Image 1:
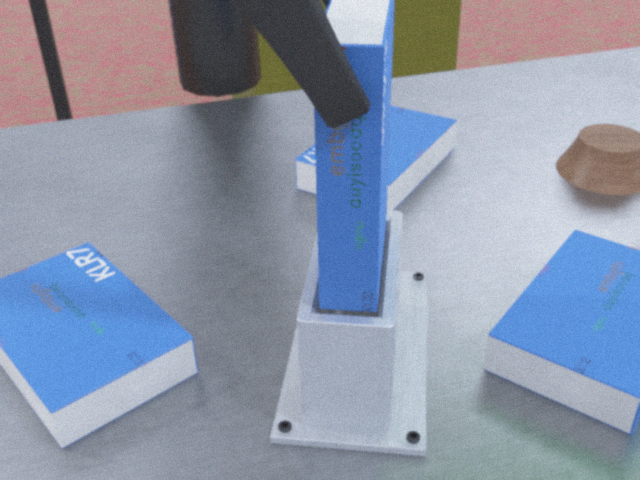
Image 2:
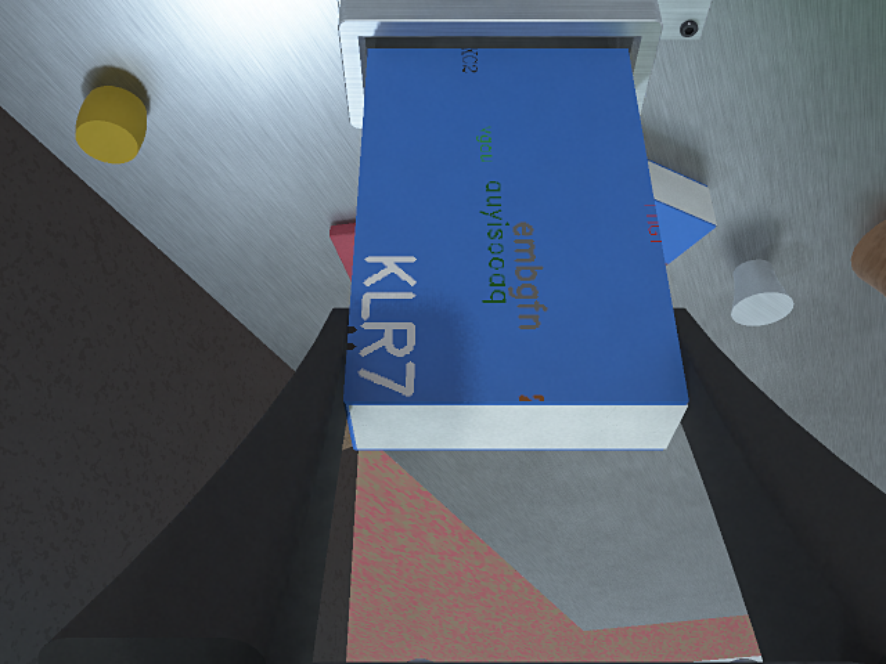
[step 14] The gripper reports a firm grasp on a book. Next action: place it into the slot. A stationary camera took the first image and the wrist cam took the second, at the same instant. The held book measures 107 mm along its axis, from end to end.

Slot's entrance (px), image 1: [354, 260]
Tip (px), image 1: [355, 260]
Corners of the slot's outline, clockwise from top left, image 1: [335, 214], [388, 217], [378, 314], [315, 310]
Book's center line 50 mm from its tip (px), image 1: [356, 156]
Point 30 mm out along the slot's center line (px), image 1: [354, 200]
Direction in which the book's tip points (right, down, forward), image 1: [0.02, 0.83, 0.56]
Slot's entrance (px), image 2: [497, 78]
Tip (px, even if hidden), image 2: [495, 80]
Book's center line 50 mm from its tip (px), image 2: [502, 219]
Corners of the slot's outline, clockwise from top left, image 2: [364, 41], [634, 41], [618, 112], [371, 112]
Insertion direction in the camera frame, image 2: [0.00, -0.84, 0.54]
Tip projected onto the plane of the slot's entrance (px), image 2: [495, 79]
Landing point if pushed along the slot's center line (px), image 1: [355, 260]

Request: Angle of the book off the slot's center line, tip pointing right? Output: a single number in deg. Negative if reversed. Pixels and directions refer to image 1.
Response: -0.2

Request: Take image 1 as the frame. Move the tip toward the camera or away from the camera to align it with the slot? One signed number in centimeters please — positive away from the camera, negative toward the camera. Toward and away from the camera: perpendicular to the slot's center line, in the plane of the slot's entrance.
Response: 0.04
